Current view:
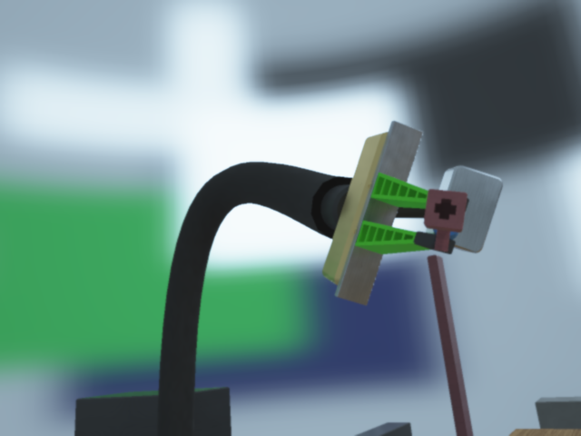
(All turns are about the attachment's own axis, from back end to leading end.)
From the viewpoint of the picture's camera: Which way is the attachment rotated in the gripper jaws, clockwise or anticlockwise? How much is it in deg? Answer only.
Anticlockwise, 10 deg
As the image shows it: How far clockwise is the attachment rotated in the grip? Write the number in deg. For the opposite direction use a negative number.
-10
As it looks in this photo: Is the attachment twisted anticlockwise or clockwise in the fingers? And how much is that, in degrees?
Anticlockwise, 10 deg
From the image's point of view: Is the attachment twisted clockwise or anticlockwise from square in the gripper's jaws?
Anticlockwise
